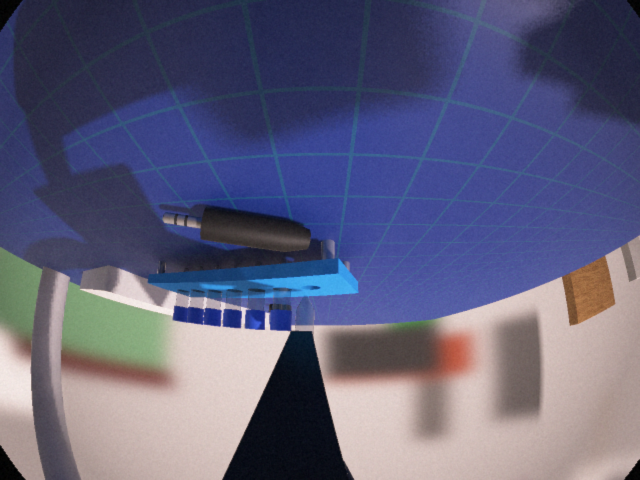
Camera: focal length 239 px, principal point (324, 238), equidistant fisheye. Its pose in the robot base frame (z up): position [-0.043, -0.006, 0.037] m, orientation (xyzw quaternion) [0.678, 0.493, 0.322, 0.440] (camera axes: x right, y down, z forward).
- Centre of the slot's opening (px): (310, 287)
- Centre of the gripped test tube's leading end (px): (306, 296)
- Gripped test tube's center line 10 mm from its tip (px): (305, 315)
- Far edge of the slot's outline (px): (310, 289)
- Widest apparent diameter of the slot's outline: 20 px
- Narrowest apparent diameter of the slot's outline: 4 px
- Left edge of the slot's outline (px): (300, 287)
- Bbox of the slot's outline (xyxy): [300, 285, 320, 289]
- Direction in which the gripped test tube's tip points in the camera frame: [0.00, -0.72, 0.69]
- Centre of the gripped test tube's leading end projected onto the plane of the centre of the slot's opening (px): (306, 290)
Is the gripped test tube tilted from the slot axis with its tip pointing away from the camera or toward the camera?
Away
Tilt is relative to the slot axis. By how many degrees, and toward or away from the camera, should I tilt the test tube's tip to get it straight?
20 degrees, toward the camera.
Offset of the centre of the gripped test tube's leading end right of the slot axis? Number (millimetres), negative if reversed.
-2.1
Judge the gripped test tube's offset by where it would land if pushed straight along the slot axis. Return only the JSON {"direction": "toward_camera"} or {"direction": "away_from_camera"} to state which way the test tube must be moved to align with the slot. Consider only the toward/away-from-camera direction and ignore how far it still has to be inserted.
{"direction": "toward_camera"}
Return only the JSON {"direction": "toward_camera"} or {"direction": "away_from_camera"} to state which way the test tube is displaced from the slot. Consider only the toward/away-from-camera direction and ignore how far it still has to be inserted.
{"direction": "away_from_camera"}
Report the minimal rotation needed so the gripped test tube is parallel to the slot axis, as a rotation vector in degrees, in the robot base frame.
[6, 19, 0]
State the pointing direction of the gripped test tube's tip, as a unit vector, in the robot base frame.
[0.32, -0.10, -0.94]
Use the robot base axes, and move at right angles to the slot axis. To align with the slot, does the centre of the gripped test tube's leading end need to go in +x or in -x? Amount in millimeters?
4.0 mm -x
